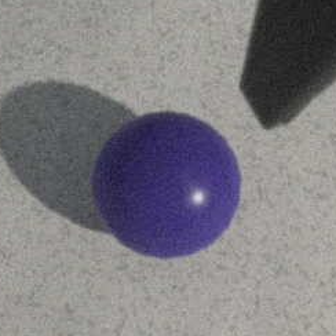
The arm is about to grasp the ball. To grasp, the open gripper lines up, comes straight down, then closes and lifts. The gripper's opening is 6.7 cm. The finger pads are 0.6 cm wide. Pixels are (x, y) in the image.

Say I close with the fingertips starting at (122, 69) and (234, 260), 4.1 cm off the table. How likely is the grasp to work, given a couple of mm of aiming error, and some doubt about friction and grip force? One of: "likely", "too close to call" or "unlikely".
unlikely
